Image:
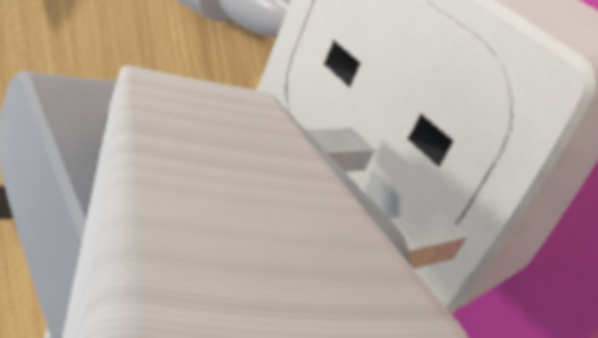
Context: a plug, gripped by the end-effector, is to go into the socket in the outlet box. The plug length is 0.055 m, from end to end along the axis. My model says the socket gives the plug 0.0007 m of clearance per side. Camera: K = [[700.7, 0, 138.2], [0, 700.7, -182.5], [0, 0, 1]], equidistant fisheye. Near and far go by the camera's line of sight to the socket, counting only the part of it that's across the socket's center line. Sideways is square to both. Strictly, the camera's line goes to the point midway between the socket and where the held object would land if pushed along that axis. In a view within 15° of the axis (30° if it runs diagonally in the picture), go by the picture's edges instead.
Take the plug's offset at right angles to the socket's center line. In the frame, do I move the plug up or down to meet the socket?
up

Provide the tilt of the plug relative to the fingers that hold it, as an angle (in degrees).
71.0°

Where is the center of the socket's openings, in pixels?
(383, 100)

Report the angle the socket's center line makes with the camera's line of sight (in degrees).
42.2°

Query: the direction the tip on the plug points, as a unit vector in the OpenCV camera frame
[0.90, 0.23, 0.37]

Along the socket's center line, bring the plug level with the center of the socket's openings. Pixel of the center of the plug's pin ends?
(426, 180)

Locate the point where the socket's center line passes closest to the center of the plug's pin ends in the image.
(359, 105)

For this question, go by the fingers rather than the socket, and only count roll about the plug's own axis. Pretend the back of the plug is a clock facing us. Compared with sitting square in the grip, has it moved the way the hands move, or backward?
It has moved backward, 4.6°.

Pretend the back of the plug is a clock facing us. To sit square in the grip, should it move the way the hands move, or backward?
It should move the way the hands move, 4.6°.

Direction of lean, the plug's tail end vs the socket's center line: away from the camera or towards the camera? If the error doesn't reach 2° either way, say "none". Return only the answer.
none

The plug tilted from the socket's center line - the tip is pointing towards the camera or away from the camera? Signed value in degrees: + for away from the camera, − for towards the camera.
-1.1

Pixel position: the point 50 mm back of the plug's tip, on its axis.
(75, 205)

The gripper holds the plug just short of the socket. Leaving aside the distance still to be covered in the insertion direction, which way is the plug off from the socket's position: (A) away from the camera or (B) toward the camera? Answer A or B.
B

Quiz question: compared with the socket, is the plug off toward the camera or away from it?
Toward it

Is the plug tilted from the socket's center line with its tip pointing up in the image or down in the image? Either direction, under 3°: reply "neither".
Down

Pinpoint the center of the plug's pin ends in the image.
(402, 189)

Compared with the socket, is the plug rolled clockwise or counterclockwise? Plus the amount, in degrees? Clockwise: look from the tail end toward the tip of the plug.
Counterclockwise, 4.3°
